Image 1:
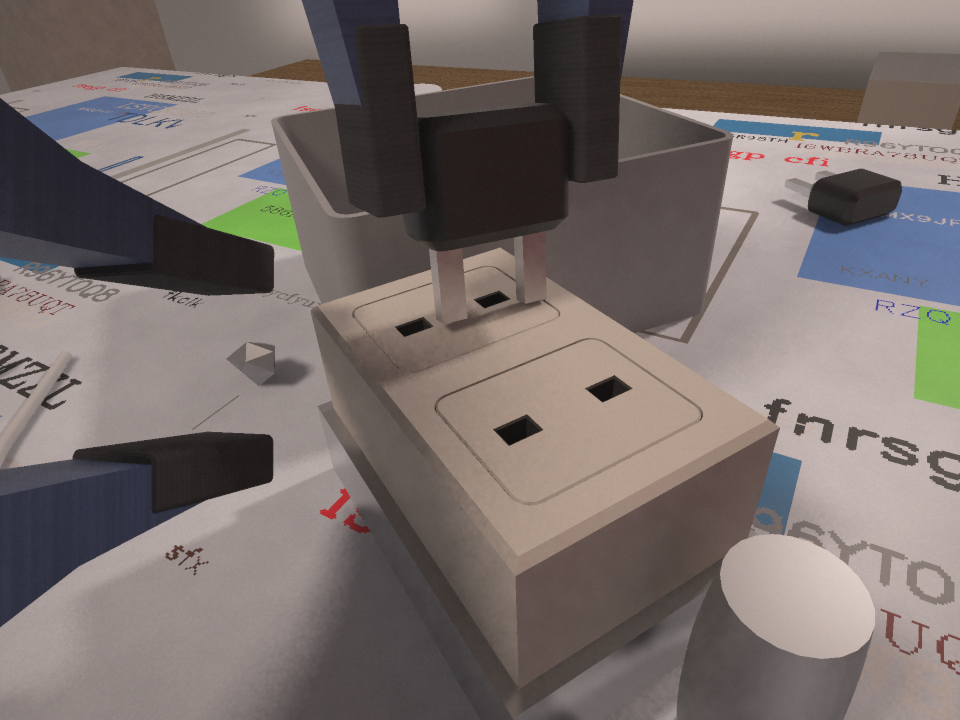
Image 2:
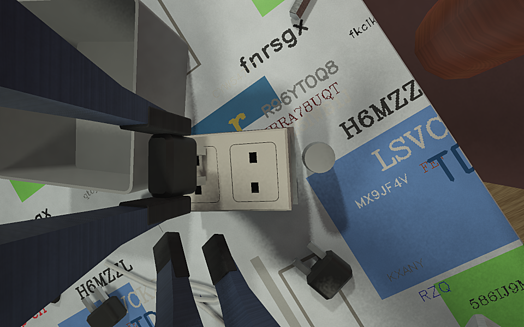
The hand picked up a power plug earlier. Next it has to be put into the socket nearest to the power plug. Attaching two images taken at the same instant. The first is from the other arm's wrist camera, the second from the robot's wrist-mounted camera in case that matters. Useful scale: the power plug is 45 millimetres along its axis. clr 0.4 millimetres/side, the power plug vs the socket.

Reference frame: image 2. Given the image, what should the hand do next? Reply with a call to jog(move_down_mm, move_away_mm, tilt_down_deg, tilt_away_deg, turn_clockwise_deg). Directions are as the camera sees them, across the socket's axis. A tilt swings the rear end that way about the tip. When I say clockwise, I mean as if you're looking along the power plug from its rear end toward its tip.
jog(5.9, 7.8, 6, -9, -3)
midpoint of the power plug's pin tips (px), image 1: (492, 310)
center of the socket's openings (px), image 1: (454, 312)
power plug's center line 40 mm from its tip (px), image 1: (482, 136)
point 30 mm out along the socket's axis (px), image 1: (443, 195)
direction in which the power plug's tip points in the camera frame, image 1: [0.07, 0.91, 0.42]
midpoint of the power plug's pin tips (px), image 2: (203, 165)
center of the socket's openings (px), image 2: (196, 175)
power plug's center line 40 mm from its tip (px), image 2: (164, 165)
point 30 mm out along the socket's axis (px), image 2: (175, 180)
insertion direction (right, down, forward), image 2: [0.18, -0.06, 0.98]
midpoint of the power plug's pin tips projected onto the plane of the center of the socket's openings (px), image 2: (204, 165)
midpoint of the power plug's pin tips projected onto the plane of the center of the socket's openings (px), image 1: (493, 315)
